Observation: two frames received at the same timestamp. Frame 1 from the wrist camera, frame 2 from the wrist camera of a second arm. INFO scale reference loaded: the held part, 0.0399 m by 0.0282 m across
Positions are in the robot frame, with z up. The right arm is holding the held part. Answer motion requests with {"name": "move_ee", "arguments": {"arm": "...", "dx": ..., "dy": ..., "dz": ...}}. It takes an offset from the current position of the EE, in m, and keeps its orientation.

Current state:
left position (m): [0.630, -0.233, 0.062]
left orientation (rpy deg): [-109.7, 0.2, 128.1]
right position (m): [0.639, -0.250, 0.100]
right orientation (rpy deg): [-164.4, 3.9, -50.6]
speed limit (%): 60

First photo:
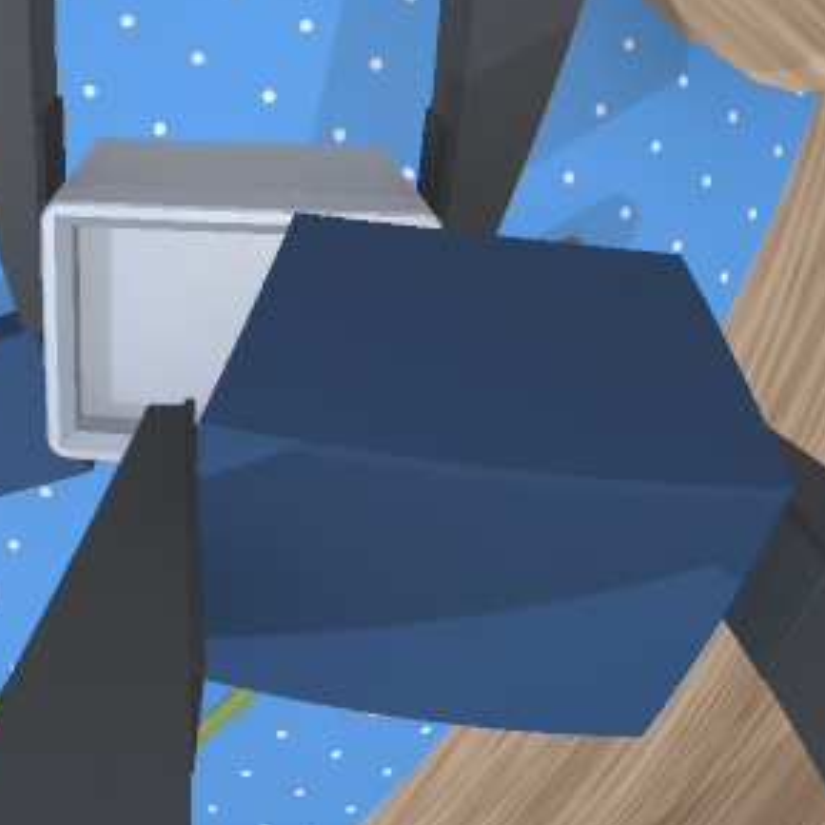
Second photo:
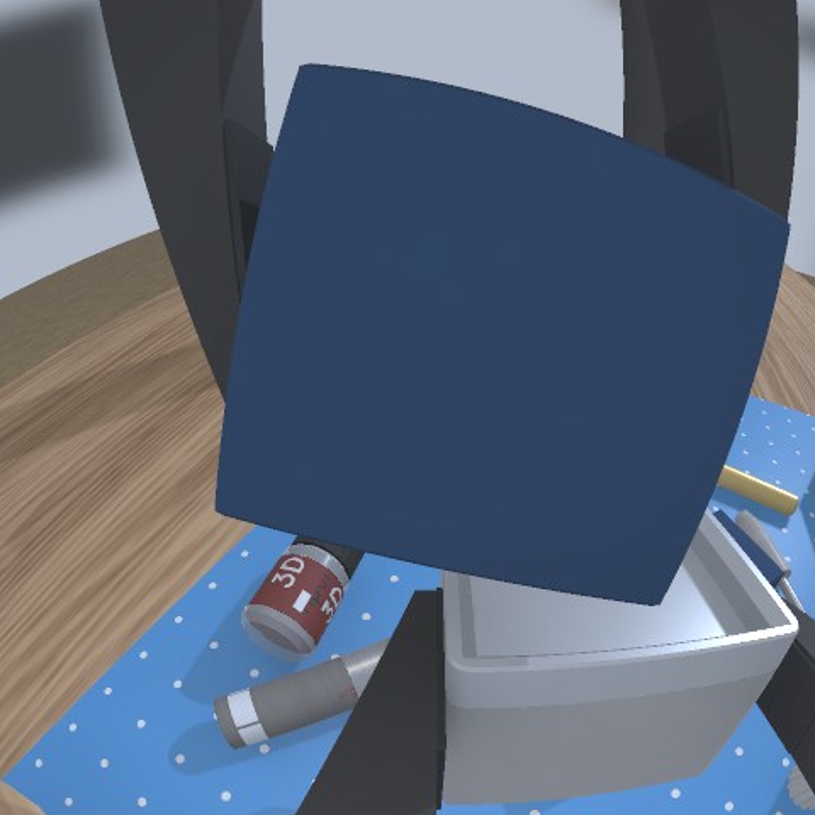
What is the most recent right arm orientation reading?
[-164.4, 3.9, -50.6]
